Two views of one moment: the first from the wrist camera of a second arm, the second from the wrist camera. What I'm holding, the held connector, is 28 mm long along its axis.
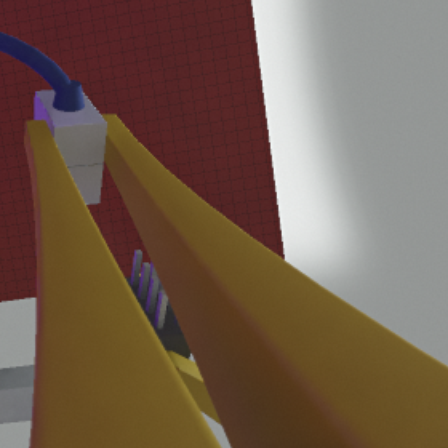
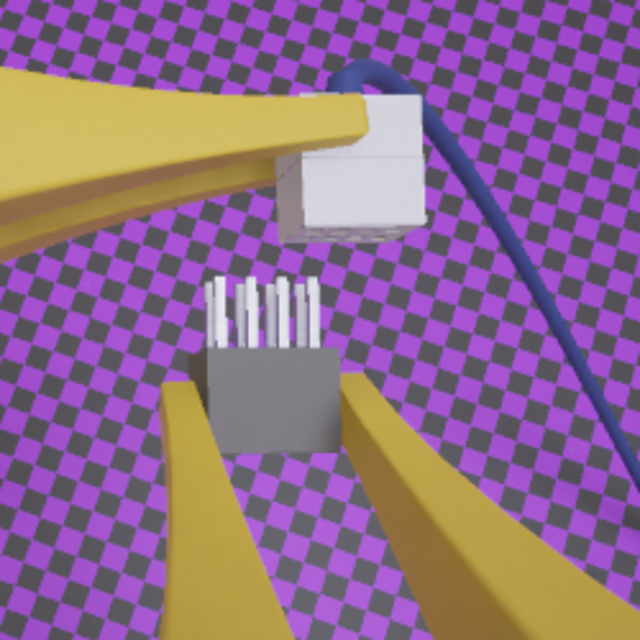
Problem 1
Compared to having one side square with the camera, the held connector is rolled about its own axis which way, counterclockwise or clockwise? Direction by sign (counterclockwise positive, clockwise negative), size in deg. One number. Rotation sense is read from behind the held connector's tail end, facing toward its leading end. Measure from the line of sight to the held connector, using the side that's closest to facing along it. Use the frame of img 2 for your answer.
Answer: -20
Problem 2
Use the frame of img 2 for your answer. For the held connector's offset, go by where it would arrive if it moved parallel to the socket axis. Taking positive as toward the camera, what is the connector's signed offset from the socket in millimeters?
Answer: +27 mm
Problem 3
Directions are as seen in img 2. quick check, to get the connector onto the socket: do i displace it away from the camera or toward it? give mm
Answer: away from the camera, 27 mm
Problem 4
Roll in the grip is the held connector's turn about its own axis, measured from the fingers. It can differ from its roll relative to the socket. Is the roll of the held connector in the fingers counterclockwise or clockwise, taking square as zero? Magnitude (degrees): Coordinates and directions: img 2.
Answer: clockwise, 5°
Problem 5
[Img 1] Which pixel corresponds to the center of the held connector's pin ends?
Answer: (160, 270)
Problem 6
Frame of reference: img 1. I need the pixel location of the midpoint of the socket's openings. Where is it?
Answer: (64, 183)
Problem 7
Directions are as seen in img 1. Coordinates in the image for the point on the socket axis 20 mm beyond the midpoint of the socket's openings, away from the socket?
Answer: (61, 239)
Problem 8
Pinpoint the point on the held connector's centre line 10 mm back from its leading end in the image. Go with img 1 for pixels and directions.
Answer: (155, 299)
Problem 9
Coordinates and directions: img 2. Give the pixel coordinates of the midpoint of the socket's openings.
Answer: (349, 234)
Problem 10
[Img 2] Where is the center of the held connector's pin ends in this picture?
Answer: (259, 281)
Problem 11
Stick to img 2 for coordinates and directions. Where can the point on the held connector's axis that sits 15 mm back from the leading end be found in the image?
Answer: (261, 374)
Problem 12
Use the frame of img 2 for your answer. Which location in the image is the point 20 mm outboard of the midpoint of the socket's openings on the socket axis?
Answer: (354, 340)
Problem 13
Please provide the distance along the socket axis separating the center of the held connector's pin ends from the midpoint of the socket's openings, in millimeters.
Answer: 12 mm
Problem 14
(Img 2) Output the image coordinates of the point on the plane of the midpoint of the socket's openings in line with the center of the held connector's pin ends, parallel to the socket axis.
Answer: (256, 205)
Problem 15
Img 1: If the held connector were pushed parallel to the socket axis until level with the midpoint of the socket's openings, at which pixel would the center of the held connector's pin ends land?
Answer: (167, 230)
